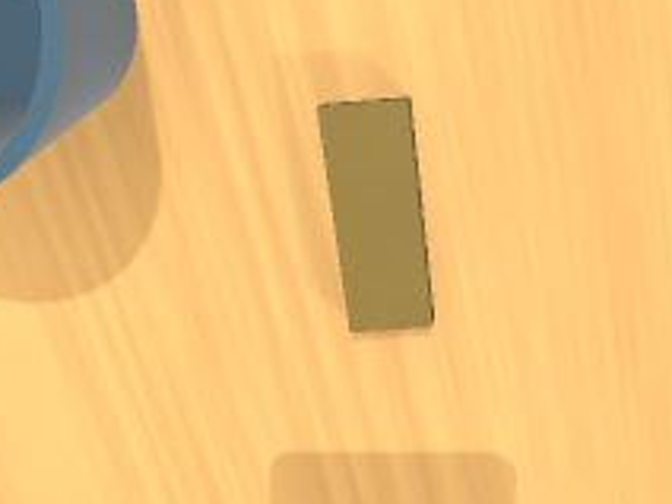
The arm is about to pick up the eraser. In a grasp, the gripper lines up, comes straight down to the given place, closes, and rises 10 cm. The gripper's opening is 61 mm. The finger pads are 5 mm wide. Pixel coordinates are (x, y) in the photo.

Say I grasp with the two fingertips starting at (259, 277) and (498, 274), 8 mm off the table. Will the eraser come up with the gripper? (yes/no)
yes
